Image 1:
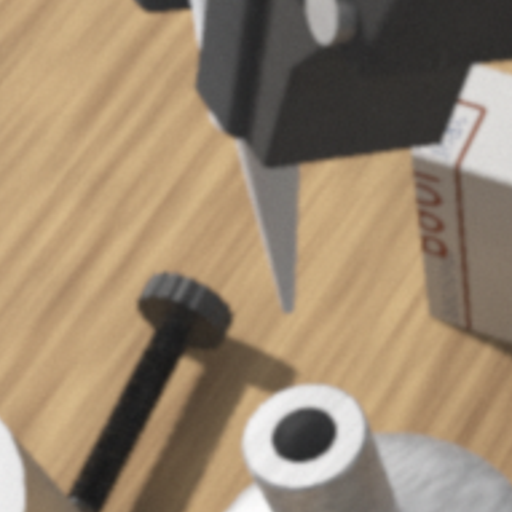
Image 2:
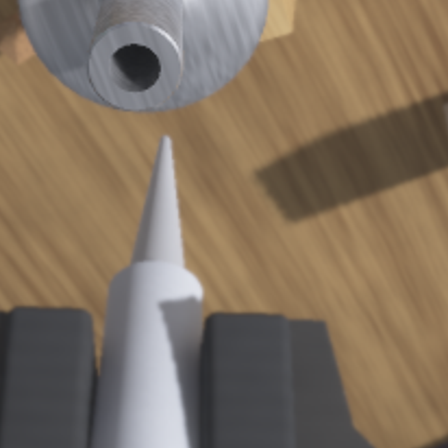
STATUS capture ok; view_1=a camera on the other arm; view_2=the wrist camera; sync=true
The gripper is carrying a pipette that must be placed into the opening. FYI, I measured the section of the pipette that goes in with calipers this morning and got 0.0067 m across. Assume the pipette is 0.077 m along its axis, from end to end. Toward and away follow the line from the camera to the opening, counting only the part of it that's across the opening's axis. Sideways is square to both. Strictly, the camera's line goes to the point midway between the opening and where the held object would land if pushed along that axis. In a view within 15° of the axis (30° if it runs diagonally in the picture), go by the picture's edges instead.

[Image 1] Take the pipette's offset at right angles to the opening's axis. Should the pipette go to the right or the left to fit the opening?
It should go to the left.

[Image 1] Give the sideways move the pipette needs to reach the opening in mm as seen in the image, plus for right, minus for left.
-3.4 mm

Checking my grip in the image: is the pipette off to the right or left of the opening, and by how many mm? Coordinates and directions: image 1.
Right, 3.4 mm

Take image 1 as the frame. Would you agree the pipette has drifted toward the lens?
No

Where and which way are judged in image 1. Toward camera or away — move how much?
5.2 mm toward the camera.

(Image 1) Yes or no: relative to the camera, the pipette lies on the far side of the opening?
Yes

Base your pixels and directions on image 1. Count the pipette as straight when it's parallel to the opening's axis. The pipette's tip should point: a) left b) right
b
